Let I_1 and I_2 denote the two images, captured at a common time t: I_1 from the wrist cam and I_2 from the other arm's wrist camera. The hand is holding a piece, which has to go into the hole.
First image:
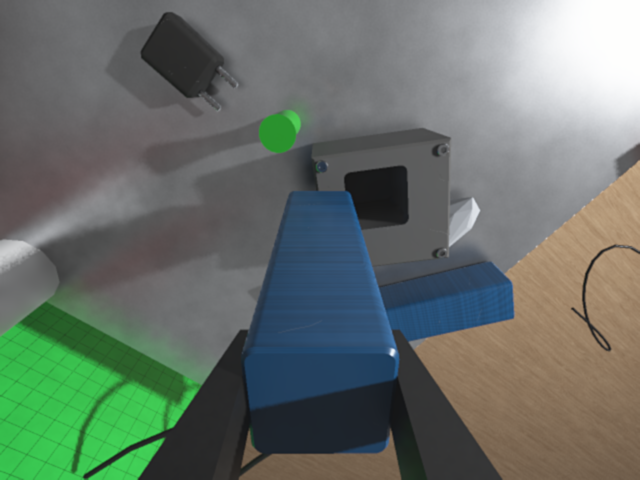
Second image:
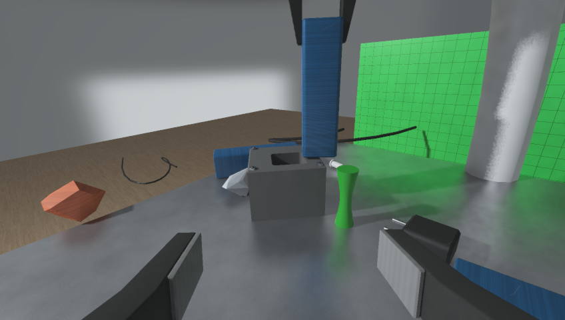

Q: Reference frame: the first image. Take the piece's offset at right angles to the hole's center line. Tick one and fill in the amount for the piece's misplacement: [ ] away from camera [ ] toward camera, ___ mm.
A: Away from camera, 2.9 mm
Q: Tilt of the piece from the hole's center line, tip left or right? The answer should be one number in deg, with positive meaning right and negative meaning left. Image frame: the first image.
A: 0.0
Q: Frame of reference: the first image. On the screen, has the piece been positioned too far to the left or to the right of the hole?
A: It has been positioned too far to the left.
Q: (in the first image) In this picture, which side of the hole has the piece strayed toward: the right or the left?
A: It has strayed toward the left.
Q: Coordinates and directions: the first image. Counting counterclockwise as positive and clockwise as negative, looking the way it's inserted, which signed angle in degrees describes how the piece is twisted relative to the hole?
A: -7.8°
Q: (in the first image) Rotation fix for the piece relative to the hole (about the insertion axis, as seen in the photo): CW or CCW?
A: CCW
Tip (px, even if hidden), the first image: (319, 219)
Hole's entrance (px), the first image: (377, 199)
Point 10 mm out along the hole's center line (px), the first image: (379, 204)
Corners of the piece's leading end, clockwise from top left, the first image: (289, 192), (349, 192), (347, 245), (292, 245)
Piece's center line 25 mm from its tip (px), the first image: (319, 236)
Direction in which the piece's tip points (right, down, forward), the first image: [0.00, -0.41, 0.91]
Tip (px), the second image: (318, 152)
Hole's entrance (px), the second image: (288, 158)
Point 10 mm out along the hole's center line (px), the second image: (287, 149)
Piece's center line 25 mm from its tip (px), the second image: (318, 131)
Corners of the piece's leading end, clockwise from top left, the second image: (302, 147), (331, 147), (336, 157), (303, 157)
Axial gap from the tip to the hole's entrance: 2.4 mm
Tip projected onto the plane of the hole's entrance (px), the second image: (318, 154)
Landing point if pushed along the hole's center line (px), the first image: (319, 218)
